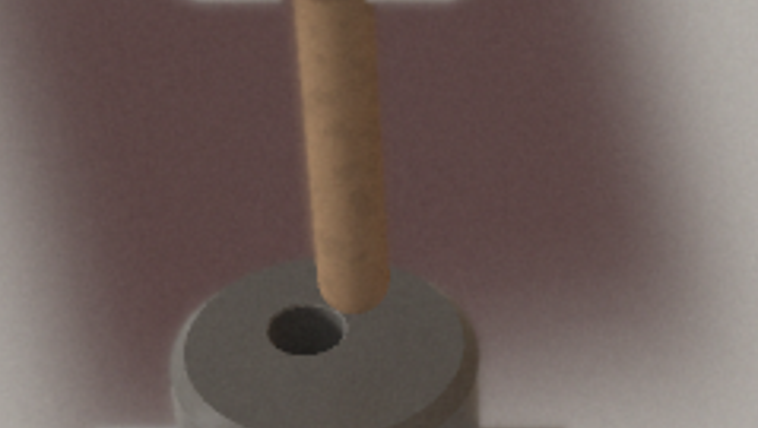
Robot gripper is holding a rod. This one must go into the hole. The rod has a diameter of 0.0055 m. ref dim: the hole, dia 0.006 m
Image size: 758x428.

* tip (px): (355, 305)
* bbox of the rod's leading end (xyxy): [339, 295, 371, 316]
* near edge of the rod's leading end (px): (356, 316)
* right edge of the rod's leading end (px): (371, 304)
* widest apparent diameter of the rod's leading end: 33 px
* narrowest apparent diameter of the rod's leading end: 21 px
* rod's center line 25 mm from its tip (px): (336, 28)
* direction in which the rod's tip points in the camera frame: [0.01, 0.78, 0.62]

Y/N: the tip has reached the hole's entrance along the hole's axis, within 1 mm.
no
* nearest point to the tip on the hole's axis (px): (303, 290)
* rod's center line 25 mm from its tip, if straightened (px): (341, 28)
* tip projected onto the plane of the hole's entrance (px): (357, 343)

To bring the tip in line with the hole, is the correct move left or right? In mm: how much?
left, 4 mm

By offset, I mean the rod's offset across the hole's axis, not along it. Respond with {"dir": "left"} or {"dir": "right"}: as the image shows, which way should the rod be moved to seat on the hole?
{"dir": "left"}

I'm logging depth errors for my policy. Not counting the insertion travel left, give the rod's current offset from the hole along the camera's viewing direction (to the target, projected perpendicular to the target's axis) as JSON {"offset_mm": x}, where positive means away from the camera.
{"offset_mm": -2}

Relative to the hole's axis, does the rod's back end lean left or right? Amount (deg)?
left, 1 degree

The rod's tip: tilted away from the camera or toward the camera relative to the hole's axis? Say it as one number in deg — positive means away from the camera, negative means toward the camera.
0
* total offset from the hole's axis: 5 mm
